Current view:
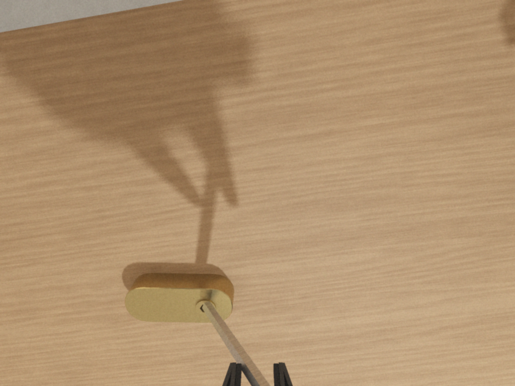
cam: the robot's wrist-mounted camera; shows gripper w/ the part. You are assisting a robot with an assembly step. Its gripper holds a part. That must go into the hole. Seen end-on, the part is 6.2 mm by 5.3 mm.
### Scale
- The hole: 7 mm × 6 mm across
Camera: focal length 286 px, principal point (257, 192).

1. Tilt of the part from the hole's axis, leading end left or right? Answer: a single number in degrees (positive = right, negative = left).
-23
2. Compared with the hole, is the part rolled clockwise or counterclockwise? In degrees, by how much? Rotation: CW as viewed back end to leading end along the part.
Can't tell exactly from this view: somewhere between 22 deg clockwise and 8 deg counterclockwise. I'd look again from closer, or from another side.
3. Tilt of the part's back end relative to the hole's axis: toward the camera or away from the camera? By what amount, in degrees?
toward, 22 deg
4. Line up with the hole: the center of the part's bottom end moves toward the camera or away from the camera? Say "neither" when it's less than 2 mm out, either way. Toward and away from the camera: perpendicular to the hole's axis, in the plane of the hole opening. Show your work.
Leading end at (207, 305), hole at (205, 308)
Gap along the axis ≈ 2.8 mm
Pushed straight in, it lands at (207, 302)
Its miss has a component of 6.4 px toward the camera
Scale that way ≈ 1.31 px/mm
Offset = 6.4 / 1.31 = 4.9 mm
Final answer: away
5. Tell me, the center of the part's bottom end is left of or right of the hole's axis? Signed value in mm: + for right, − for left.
0.5
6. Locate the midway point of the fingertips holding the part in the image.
(257, 366)
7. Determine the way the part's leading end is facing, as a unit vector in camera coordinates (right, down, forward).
[-0.46, -0.10, 0.88]
